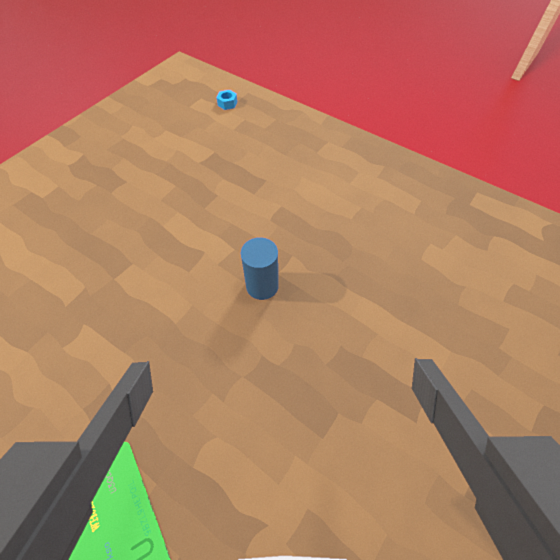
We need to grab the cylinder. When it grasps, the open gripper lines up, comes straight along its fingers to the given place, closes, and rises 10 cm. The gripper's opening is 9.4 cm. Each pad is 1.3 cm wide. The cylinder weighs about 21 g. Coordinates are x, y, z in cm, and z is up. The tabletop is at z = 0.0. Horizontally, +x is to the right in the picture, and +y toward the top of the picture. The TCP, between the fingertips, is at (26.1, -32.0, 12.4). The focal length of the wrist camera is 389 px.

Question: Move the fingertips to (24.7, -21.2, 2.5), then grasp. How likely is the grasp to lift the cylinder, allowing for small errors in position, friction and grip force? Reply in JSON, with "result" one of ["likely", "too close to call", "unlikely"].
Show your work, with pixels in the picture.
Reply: Open fingertips: (197, 272) and (327, 271)
Their height above the table: 2.5 cm
Way in: clear.
The fingers overlap it by 1.7 cm from their tips.
Width at the pads: 2.4 cm
Once gripped, the pads press on it head-on.
Weight: about 21 g
Center of mass: (260, 270)
The pads can hold that.
Answer: {"result": "likely"}
